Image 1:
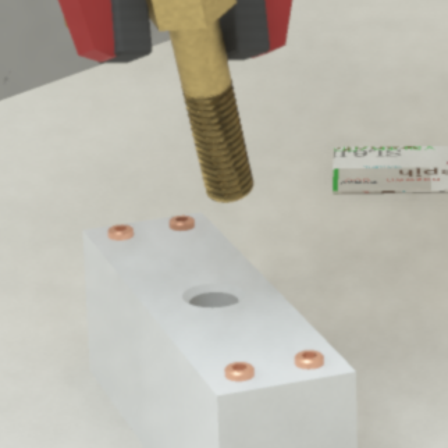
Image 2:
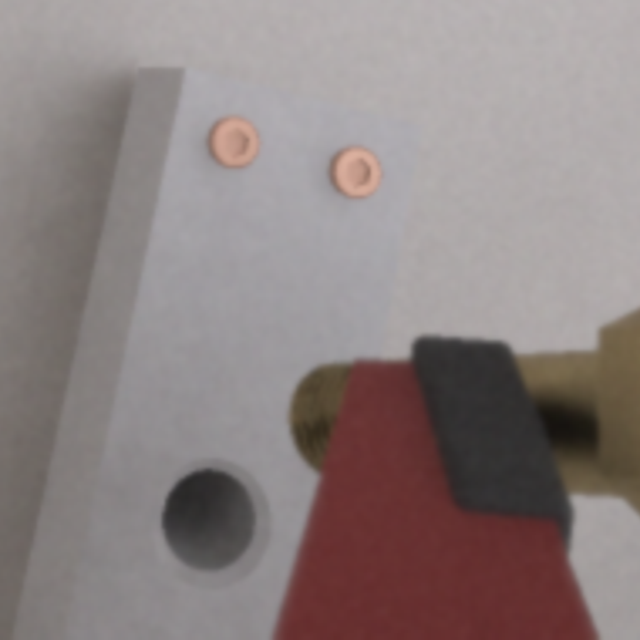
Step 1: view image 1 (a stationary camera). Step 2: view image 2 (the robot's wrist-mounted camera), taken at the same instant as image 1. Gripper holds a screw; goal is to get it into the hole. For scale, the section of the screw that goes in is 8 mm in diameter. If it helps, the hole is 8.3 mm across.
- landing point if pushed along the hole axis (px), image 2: (256, 361)
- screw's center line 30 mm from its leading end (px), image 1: (195, 34)
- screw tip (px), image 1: (230, 188)
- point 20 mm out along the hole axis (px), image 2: (268, 602)
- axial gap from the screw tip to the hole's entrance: 2.4 cm
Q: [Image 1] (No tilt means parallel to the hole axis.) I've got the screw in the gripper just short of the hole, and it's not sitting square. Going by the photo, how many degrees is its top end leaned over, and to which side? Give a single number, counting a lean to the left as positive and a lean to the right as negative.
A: 8°
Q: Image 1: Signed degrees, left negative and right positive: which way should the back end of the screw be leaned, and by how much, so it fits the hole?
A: +8°
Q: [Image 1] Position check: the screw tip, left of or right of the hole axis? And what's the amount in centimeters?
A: right, 0.3 cm
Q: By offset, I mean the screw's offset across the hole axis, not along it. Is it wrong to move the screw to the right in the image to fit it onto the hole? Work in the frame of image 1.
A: Yes
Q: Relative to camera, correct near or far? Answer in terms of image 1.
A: Far
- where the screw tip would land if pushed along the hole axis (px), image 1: (234, 327)
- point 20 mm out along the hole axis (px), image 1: (209, 181)
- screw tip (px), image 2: (332, 421)
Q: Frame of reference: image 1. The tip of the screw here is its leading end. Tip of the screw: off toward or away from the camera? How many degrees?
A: Away, 18°
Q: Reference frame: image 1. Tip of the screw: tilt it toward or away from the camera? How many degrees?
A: Toward, 18°
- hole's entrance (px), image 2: (211, 523)
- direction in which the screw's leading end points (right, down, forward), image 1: [0.18, 0.81, 0.56]
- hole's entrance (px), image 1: (213, 295)
